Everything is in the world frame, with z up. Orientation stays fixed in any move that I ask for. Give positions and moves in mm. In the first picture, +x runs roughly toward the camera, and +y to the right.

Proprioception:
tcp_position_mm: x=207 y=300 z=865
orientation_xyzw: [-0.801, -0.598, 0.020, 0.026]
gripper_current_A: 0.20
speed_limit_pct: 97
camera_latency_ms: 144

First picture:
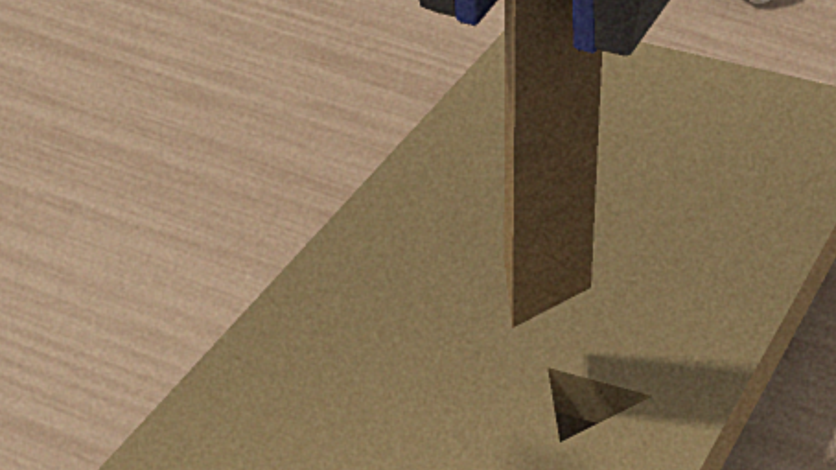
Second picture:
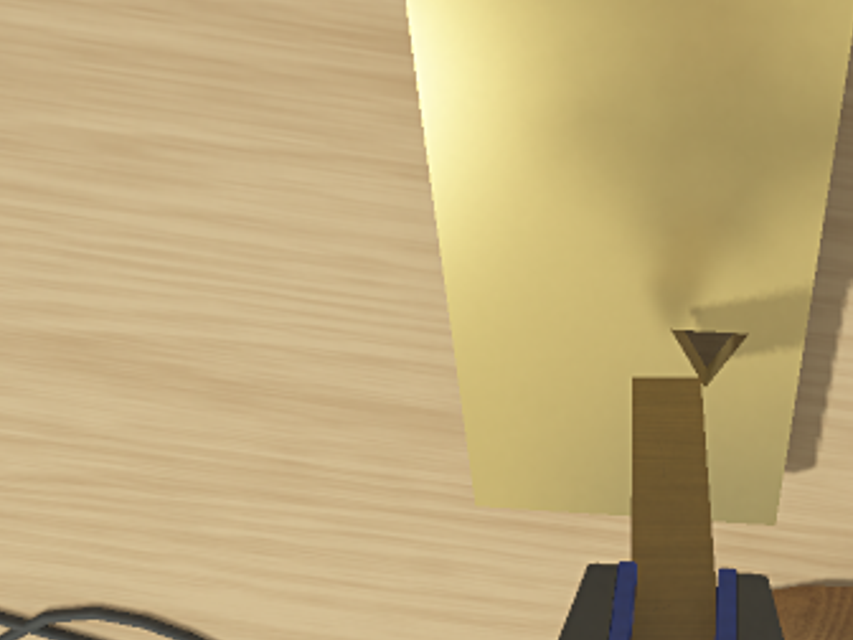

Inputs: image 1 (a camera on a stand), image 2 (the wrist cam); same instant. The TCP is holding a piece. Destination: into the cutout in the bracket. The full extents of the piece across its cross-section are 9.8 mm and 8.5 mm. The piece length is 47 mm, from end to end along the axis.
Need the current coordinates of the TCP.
x=207 y=300 z=865
